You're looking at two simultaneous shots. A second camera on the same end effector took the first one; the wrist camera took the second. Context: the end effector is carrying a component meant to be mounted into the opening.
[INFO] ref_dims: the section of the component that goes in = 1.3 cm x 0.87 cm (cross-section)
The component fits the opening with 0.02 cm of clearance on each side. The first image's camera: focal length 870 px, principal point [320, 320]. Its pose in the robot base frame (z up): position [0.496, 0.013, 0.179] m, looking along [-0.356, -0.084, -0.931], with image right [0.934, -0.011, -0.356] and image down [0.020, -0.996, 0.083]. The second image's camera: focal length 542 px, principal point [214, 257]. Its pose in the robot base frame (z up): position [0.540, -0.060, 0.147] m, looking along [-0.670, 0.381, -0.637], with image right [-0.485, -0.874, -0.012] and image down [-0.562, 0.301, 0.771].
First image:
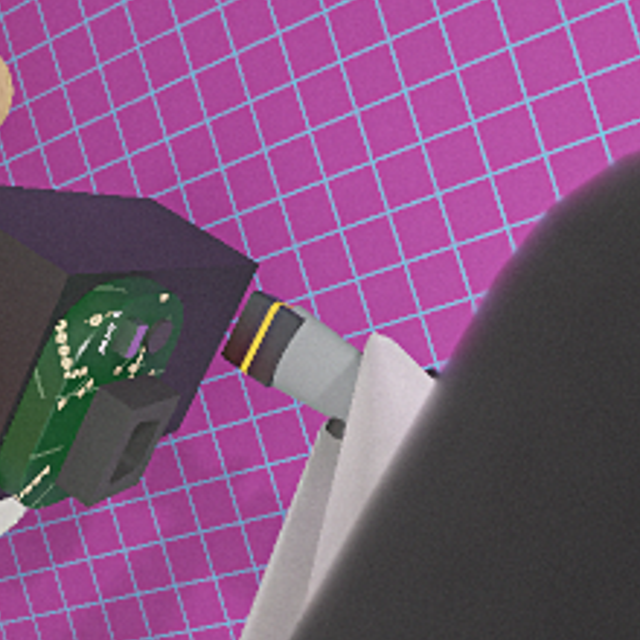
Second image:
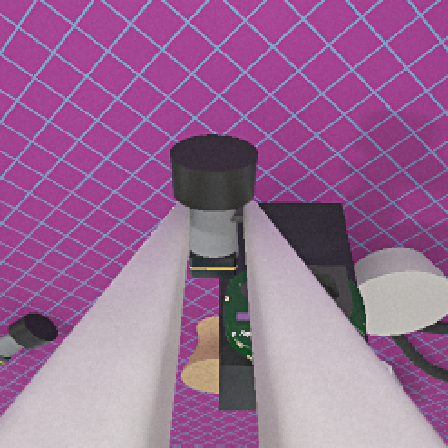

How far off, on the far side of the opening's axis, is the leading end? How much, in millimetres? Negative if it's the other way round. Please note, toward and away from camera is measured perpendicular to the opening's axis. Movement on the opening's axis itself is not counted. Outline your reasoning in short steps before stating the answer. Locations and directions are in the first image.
The first image: leading end at [247, 321], opening at [136, 449]
The second image: leading end at [213, 266], opening at [316, 285]
Let g be the gap along the axis, d the offset away from the first image's camera, and s the offset downward in the first image
s ≈ -28.5 mm
In the first image it looks 2.2 mm out along the axis: 0.93 g + 0.35 d + 0.03 s = 2.2
In the second image it looks -1.8 mm out along the axis: 0.62 g + 0.78 d - 0.09 s = -1.8
Solving: g = 7.7 mm, d = -11.7 mm
Final answer: -11.7
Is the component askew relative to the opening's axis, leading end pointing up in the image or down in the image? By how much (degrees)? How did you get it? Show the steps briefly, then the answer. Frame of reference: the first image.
Leading end at [247, 321]
20 mm back along its center line: [345, 385]
If it were straight, that would be at [347, 384]
The difference has a component of 2.1 px down in the image
At about 6.23 px/mm, that's 2.1 / 6.23 = 0.3 mm
Its rear end leans asin(0.3 / 20) = 1° that way, so its leading end points up in the image
Final answer: Up, 1°
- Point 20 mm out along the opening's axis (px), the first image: [225, 513]
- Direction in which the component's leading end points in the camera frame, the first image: [-0.81, -0.51, 0.30]
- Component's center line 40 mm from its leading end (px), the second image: [213, 162]
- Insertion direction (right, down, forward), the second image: [0.00, 0.64, 0.77]
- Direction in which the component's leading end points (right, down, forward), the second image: [-0.01, 0.61, 0.79]
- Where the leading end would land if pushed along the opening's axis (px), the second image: [212, 282]
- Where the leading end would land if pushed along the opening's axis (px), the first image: [210, 298]
